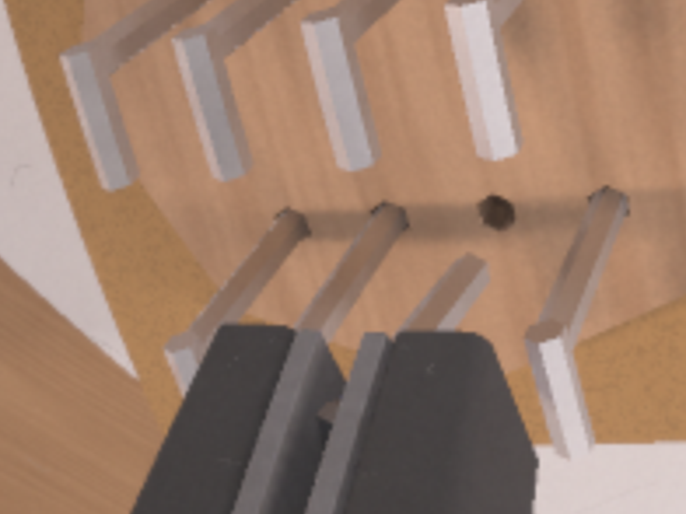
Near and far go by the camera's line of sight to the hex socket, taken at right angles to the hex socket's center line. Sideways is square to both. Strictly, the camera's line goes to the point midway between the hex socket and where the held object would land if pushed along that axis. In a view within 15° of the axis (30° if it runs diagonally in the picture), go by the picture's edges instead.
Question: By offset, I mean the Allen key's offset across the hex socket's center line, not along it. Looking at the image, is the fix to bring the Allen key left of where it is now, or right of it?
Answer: The fix is to bring it left.
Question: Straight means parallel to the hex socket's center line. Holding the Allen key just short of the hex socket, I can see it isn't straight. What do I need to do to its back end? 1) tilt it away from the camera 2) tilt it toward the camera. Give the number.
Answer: 1
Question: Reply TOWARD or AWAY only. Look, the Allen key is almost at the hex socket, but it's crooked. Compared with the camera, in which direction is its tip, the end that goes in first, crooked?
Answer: AWAY
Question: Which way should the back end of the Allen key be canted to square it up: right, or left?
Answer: It should be canted right.
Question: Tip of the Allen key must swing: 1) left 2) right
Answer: 1
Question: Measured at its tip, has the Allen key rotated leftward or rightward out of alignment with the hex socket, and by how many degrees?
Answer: Rightward, 5°
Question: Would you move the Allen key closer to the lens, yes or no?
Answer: No
